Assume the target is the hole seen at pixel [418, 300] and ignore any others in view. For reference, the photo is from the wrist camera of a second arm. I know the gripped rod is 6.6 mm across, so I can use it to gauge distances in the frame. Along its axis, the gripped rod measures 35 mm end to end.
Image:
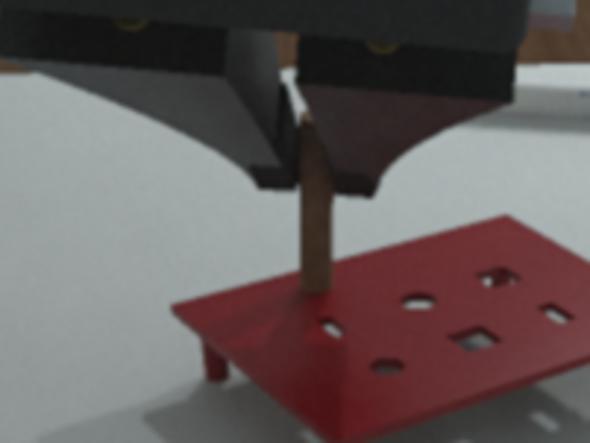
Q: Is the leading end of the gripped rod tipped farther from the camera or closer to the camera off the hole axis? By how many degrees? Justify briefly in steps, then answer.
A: Leading end at (316, 285)
30 mm back along its center line: (316, 141)
If it were straight, that would be at (305, 141)
The difference has a component of 0.3 px farther from the camera
At about 1.91 px/mm, that's 0.3 / 1.91 = 0.2 mm
Its back end leans asin(0.2 / 30) = 0° that way
=> 0°

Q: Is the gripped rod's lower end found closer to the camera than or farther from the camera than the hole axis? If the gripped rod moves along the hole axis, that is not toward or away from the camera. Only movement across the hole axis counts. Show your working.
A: Leading end at (316, 285), hole at (418, 300)
Gap along the axis ≈ 0.4 mm
Pushed straight in, it lands at (316, 287)
Its miss has a component of 17.2 px farther from the camera
Scale that way ≈ 2.23 px/mm
Offset = 17.2 / 2.23 = 7.7 mm
=> farther

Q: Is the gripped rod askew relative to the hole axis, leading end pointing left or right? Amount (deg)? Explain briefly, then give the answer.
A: Leading end at (316, 285)
30 mm back along its center line: (316, 141)
If it were straight, that would be at (305, 141)
The difference has a component of 11.4 px right
At about 5.42 px/mm, that's 11.4 / 5.42 = 2.1 mm
Its back end leans asin(2.1 / 30) = 4° that way, so its leading end points left
=> left, 4°
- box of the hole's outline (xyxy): [399, 292, 436, 308]
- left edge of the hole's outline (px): (399, 301)
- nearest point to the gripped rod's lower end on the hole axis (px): (418, 298)
